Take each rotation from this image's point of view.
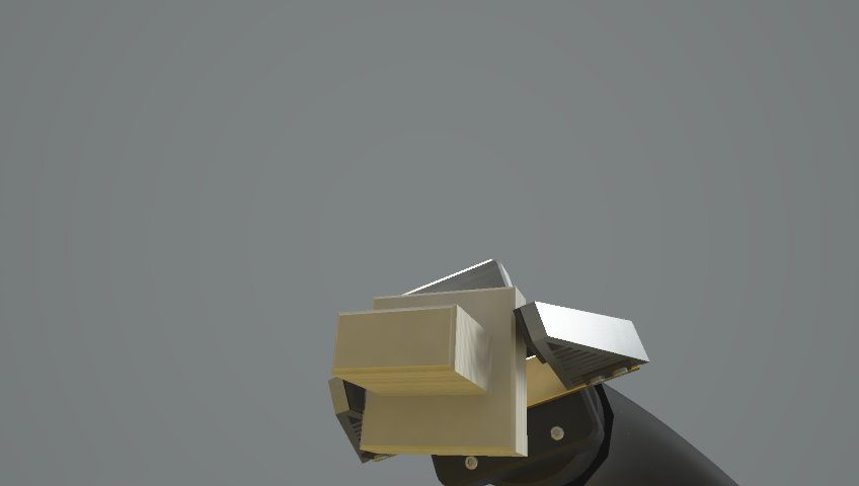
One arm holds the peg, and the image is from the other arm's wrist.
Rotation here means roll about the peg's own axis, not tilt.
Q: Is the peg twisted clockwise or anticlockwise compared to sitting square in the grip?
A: clockwise
